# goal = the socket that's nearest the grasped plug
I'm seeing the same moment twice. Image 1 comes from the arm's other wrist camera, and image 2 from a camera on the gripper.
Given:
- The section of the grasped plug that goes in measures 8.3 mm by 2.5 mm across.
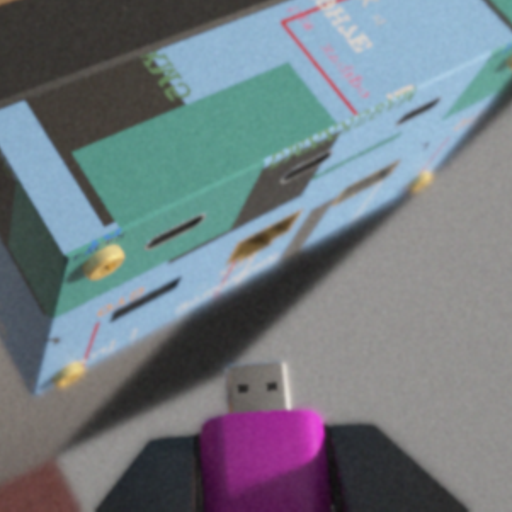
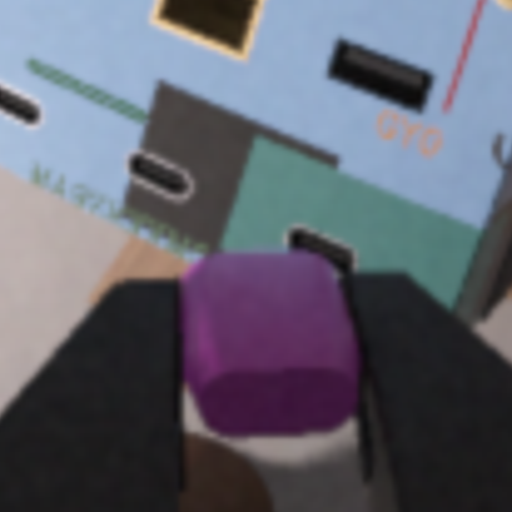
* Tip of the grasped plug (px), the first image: (255, 365)
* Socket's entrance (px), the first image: (175, 231)
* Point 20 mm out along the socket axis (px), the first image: (260, 360)
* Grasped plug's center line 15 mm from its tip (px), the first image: (266, 487)
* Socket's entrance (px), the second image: (321, 250)
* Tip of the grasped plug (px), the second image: (253, 257)
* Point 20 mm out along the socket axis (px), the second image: (248, 295)
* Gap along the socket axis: 19.6 mm
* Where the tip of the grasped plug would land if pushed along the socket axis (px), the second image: (325, 216)
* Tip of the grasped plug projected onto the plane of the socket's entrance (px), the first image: (174, 242)

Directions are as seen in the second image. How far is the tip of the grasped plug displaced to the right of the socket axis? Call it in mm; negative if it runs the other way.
0.4

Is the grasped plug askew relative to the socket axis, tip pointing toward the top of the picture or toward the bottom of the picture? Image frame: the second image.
Up

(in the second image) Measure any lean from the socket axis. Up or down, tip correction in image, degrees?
Down 9.4°

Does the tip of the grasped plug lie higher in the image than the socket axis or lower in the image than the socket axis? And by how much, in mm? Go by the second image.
Higher, 4.2 mm

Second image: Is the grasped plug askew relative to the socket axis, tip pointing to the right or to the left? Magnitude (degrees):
Left, 29.1°

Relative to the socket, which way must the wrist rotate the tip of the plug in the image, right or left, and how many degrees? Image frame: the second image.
Right, 29.1 degrees

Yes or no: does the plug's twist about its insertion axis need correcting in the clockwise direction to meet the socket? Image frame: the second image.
Yes

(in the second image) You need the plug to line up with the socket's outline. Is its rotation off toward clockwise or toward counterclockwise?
It's off toward counterclockwise.

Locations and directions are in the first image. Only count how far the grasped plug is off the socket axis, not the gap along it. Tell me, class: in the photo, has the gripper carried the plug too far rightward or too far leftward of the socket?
It has carried it too far leftward.

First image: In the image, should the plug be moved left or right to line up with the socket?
Right
